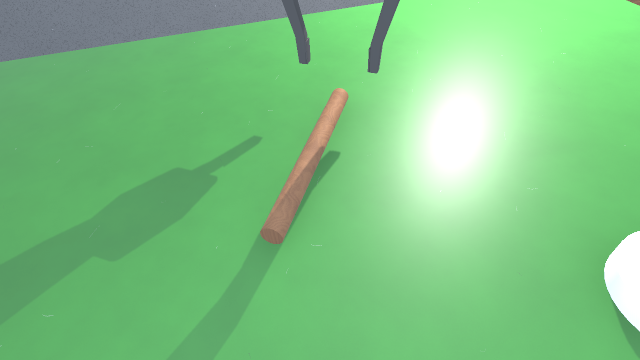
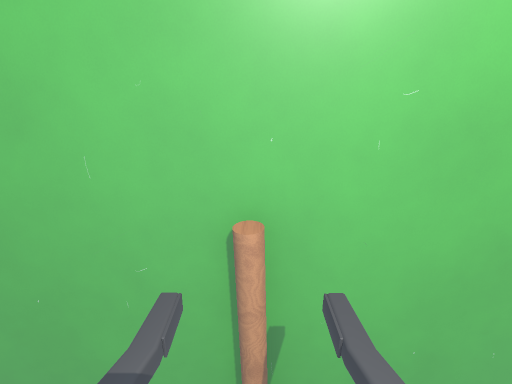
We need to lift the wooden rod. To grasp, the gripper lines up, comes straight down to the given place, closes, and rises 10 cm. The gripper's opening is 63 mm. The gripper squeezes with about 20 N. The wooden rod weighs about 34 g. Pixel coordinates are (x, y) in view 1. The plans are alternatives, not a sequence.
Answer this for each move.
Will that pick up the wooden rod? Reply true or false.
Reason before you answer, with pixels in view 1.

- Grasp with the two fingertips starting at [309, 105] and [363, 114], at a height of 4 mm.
Way in: clear.
The fingers overlap it by 15 mm from their tips.
Width at the pads: 18 mm
Once gripped, the pads press on it head-on.
Weight: about 34 g
Center of mass: [312, 152], 81 mm horizontally from the middle of where it's gripped
The pads can hold that.
Answer: true

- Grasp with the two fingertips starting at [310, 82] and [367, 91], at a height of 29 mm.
Way in: clear.
Between the pads: nothing. They close 11 mm short of it.
Answer: false

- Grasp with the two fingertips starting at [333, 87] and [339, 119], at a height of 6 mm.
Way in: a finger hits the wooden rod at [335, 111].
Answer: false
